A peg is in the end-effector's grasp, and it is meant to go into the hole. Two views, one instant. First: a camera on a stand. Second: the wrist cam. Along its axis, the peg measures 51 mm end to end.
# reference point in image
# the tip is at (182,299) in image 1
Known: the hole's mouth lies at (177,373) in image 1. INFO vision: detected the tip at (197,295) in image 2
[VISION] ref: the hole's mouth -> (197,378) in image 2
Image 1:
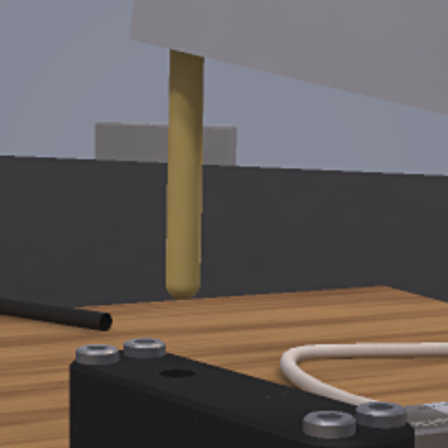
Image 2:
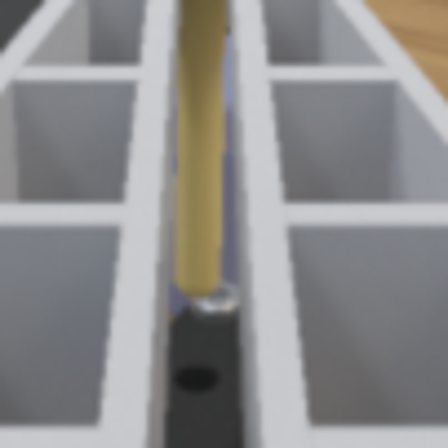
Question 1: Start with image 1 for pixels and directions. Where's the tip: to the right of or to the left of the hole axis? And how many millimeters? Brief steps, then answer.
Tip at (182,299), hole at (177,373)
Gap along the axis ≈ 10.1 mm
Pushed straight in, it lands at (182,373)
Its miss has a component of 4.7 px to the right
Scale that way ≈ 7.43 px/mm
Offset = 4.7 / 7.43 = 0.6 mm
Answer: Right, 0.6 mm

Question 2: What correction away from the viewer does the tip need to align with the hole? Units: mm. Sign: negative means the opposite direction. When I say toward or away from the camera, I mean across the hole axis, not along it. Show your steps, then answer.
Image 1: tip at (182,299), hole at (177,373)
Image 2: tip at (197,295), hole at (197,378)
Let g be the gap along the axis, d the offset away from image 1's camera, and s the offset to the right in image 1
s ≈ 0.6 mm
In image 1 it looks 9.8 mm out along the axis: 0.98 g + 0.21 d = 9.8
In image 2 it looks 0.1 mm across the axis (right is positive): 0.9 d + 0.44 s = 0.1
Solving: g = 10.0 mm, d = -0.2 mm
Answer: 0.2
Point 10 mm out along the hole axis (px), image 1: (177,299)
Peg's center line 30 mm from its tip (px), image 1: (186,73)
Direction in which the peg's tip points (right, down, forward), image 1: [-0.02, 1.00, 0.07]
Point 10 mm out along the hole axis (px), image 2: (196,292)
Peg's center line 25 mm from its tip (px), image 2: (201,66)
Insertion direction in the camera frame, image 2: [0.01, 0.97, 0.24]
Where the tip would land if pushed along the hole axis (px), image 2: (197,382)
